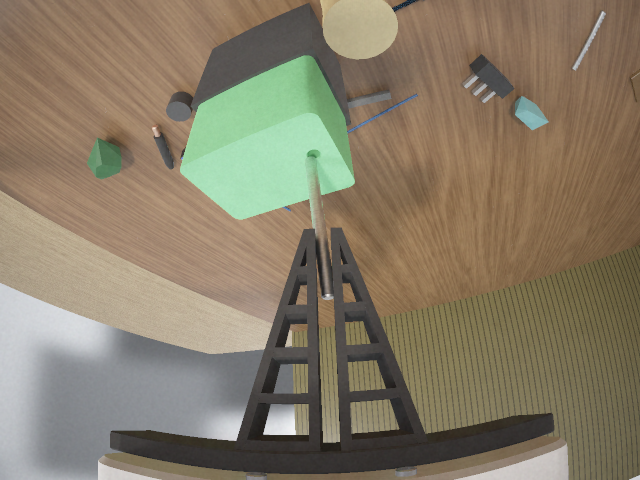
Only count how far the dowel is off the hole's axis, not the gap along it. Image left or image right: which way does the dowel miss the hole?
Image left

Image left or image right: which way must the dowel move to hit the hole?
Image right

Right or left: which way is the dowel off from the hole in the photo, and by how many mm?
Left, 2 mm

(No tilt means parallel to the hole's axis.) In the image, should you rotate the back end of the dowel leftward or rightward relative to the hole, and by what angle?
Leftward, 3.6°

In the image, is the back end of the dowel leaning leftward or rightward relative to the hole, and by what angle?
Rightward, 3.6°

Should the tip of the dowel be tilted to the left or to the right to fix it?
The tip should be tilted to the right.

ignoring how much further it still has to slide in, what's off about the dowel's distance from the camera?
it's too far

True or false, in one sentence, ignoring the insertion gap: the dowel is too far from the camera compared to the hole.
True, it is too far from the camera.
